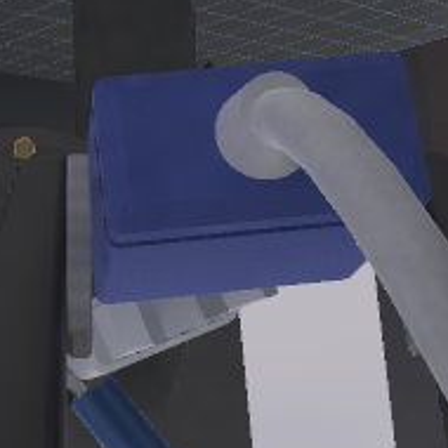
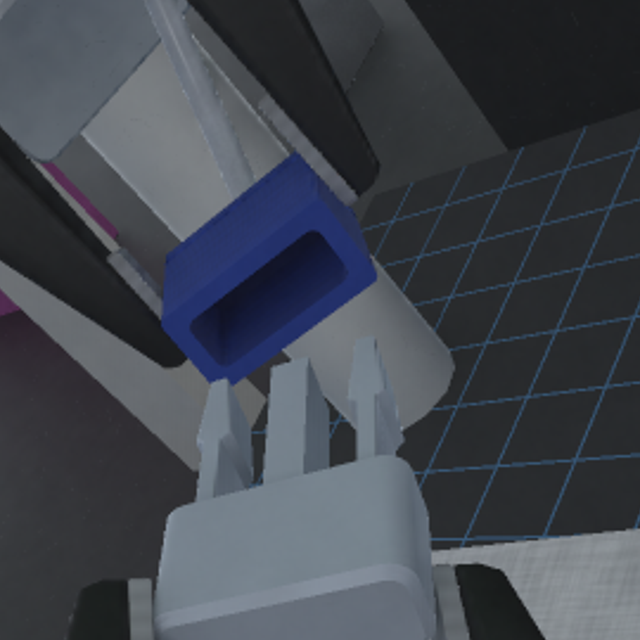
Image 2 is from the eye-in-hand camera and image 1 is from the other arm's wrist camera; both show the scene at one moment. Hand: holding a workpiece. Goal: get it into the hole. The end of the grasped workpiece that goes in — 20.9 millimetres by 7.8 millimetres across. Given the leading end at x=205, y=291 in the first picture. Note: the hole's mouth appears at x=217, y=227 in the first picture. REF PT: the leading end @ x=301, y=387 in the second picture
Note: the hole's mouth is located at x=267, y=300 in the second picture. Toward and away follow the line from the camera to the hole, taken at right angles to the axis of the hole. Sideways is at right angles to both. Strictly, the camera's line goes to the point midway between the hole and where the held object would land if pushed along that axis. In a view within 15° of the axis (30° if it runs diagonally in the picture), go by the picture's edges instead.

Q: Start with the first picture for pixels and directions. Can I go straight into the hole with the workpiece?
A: Not yet. Tilt the workpiece's back end 12 degrees to the right, pivoting on its leading end. Turn it 17 degrees anticlockwise, as seen from its back end. Move the workpiece 2.3 mm to the left and 1.6 mm toward the viewer. Then slide it straight in.
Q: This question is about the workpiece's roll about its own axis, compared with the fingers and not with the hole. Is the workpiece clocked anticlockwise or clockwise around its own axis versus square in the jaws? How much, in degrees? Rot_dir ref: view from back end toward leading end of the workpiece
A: Anticlockwise, 22 degrees
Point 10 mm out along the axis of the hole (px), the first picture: x=205, y=251
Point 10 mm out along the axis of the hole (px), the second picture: x=271, y=328
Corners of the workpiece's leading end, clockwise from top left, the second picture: x=210, y=382, x=373, y=334, x=393, y=391, x=235, y=435
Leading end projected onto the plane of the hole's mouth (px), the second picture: x=284, y=288
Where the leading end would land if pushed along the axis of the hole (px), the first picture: x=243, y=225
